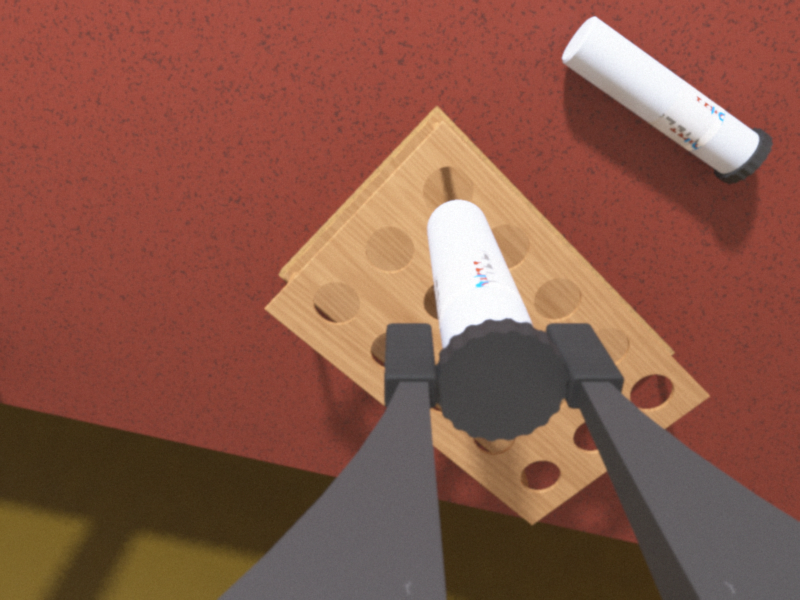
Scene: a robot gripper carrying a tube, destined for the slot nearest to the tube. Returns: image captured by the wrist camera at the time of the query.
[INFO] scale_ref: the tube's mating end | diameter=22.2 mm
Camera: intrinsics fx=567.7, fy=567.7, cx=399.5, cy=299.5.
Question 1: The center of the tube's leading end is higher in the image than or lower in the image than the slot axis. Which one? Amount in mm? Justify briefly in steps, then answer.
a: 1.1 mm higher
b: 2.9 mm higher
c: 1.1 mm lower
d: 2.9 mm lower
Tip at (456, 228), slot at (448, 192)
Gap along the axis ≈ 49.8 mm
Pushed straight in, it lands at (447, 198)
Its miss has a component of 6.3 px toward the bottom of the picture
Scale that way ≈ 2.2 px/mm
Offset = 6.3 / 2.2 = 2.9 mm
So: d
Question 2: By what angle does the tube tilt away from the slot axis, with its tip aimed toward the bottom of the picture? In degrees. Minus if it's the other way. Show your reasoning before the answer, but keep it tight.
Tip at (456, 228)
50 mm back along its center line: (472, 284)
If it were straight, that would be at (472, 276)
The difference has a component of 7.9 px toward the bottom of the picture
At about 3.2 px/mm, that's 7.9 / 3.2 = 2.5 mm
Its tail end leans asin(2.5 / 50) = 3° that way, so its tip points toward the top of the picture
So: -3
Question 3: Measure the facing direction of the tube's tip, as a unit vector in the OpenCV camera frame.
[0.00, -0.44, 0.90]
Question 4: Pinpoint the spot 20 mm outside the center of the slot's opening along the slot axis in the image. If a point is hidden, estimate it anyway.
(451, 202)
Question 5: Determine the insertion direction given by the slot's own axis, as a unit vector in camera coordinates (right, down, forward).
[0.00, -0.39, 0.92]
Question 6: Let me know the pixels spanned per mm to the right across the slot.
2.2
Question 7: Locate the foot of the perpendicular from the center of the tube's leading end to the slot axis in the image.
(458, 221)
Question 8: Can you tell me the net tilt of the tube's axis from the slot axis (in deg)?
3
